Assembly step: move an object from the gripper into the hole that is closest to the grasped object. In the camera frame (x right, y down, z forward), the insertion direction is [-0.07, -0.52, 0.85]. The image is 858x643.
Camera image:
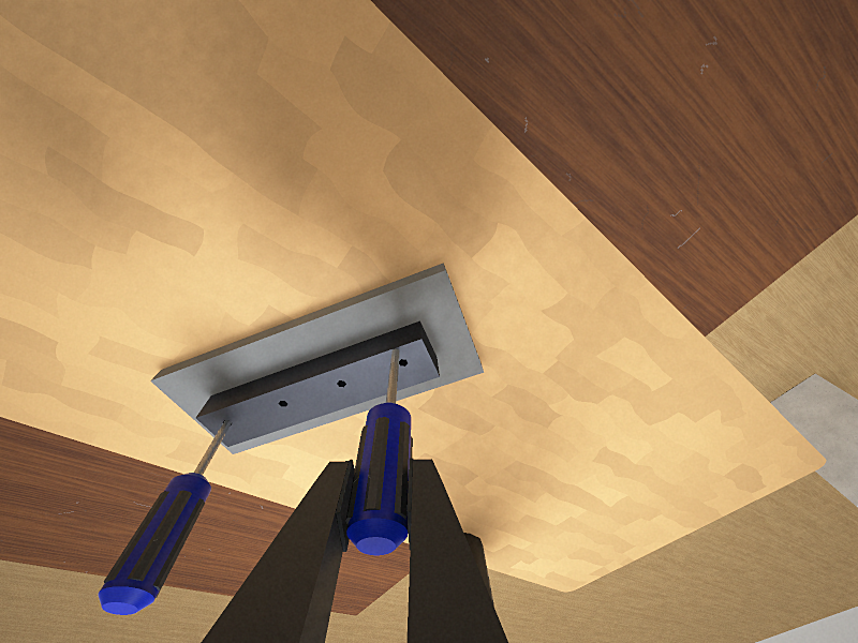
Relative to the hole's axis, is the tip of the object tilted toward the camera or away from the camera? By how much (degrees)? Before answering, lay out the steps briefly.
Tip at [395, 351]
50 mm back along its center line: [386, 443]
If it were straight, that would be at [393, 441]
The difference has a component of 2.7 px away from the camera
At about 1.99 px/mm, that's 2.7 / 1.99 = 1.4 mm
Its rear end leans asin(1.4 / 50) = 2° that way, so its tip points toward the camera
Answer: Toward, 2°
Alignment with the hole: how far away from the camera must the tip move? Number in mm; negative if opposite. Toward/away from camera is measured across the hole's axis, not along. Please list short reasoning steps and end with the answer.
Tip at [395, 351], hole at [403, 362]
Gap along the axis ≈ 1.5 mm
Pushed straight in, it lands at [396, 349]
Its miss has a component of 13.2 px toward the camera
Scale that way ≈ 1.69 px/mm
Offset = 13.2 / 1.69 = 7.8 mm
Answer: 7.8
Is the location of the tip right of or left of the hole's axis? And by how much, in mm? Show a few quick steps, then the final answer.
Tip at [395, 351], hole at [403, 362]
Gap along the axis ≈ 1.5 mm
Pushed straight in, it lands at [396, 349]
Its miss has a component of 7.4 px left
Scale that way ≈ 2.13 px/mm
Offset = 7.4 / 2.13 = 3.5 mm
Answer: Left, 3.5 mm
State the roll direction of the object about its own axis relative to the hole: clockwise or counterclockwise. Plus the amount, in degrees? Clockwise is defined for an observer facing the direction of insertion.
Can't tell exactly from this view: somewhere between 45° clockwise and 5° clockwise. I'd look again from closer, or from another side.
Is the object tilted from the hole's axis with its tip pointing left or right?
Right
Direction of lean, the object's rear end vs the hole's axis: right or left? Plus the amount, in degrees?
Left, 3°
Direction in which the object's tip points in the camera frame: [-0.02, -0.54, 0.84]
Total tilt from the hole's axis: 3°
